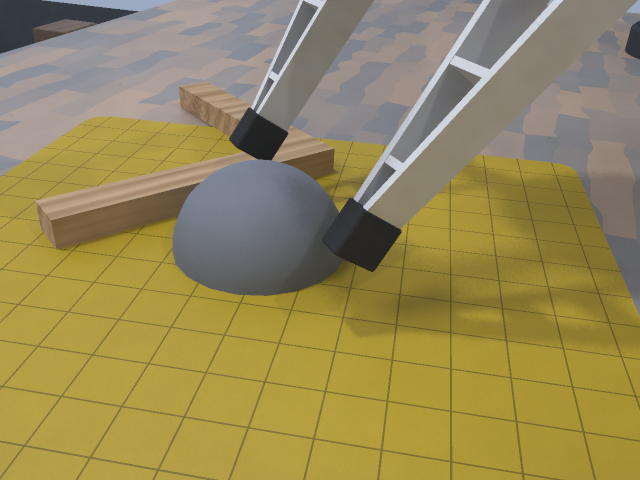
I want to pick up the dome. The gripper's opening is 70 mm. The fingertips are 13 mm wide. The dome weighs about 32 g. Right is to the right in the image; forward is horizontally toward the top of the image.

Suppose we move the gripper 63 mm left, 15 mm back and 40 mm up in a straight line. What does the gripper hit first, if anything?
Nothing
